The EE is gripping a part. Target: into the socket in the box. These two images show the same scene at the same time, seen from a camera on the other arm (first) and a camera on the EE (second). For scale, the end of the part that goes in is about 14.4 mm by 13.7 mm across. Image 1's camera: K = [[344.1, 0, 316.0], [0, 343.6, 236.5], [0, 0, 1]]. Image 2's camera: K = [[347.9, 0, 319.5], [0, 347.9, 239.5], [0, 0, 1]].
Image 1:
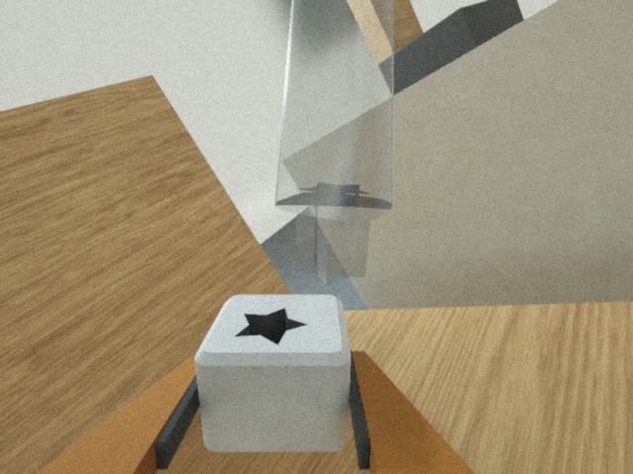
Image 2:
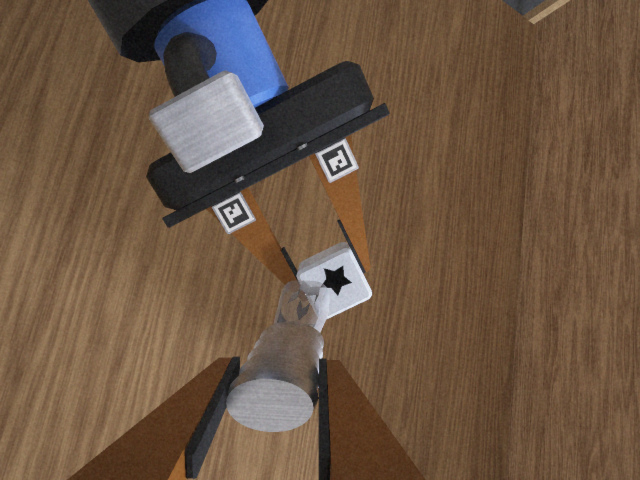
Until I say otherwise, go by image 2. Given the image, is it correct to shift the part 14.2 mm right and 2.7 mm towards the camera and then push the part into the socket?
Not yet. Swing the part's tail end 3 deg right and 3 deg away from the camera, pivoting on its tip. Twist it 28 deg counterclockwise, as seen from its tail end. Then make that move, and push it straight in.
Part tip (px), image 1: [331, 269]
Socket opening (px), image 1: [270, 324]
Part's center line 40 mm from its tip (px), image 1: [340, 58]
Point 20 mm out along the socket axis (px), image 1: [266, 242]
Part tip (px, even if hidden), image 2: [307, 294]
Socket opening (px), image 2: [335, 279]
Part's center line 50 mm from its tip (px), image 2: [295, 331]
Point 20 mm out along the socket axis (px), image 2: [337, 291]
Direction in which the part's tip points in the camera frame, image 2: [0.05, -0.10, 0.99]
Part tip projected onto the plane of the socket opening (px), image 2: [308, 285]
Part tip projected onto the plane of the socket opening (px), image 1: [330, 332]
